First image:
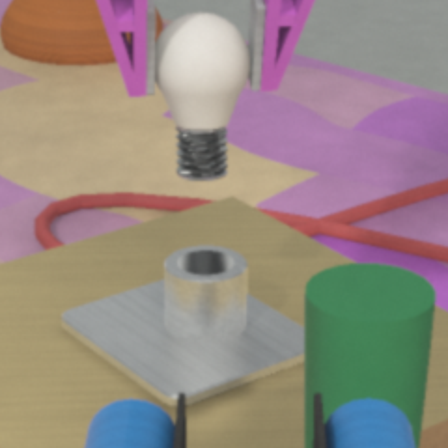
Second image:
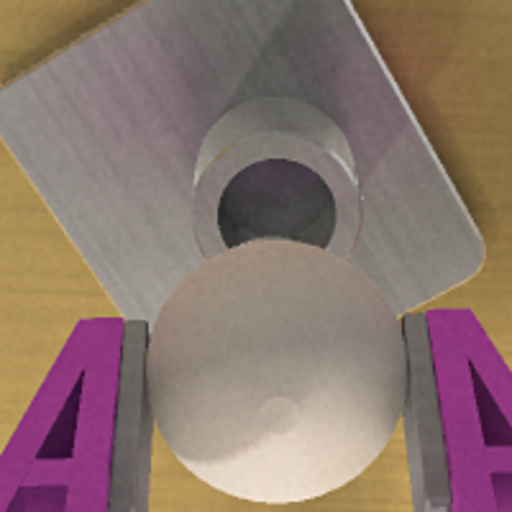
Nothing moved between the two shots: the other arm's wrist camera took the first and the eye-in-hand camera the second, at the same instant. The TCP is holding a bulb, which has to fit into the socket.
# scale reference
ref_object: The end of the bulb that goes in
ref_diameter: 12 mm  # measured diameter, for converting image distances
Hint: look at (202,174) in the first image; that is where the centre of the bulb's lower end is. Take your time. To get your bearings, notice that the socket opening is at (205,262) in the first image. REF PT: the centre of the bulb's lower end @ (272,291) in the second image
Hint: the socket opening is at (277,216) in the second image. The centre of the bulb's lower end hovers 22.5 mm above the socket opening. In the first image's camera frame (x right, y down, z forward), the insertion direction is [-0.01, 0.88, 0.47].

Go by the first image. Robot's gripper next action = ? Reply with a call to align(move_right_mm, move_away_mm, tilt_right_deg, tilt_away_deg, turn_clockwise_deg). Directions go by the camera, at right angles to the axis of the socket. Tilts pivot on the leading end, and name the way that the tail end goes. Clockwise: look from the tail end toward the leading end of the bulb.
align(0.8, 0.6, 0, -6, 0)
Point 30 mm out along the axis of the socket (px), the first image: (205,142)
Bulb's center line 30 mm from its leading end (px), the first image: (200,43)
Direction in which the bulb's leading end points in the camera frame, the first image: [0.00, 0.93, 0.38]
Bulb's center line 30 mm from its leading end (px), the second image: (277,388)
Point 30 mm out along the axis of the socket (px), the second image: (282,315)
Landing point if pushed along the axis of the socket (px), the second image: (269,220)
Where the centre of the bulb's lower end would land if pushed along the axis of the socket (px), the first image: (202,263)
